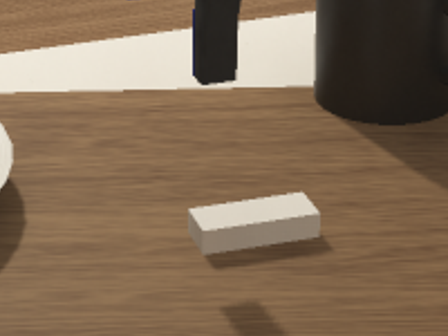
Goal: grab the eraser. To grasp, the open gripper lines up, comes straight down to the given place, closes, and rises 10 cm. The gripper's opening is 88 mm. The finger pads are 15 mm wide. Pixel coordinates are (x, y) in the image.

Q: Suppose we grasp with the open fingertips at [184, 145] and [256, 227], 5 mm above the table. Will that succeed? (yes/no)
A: no
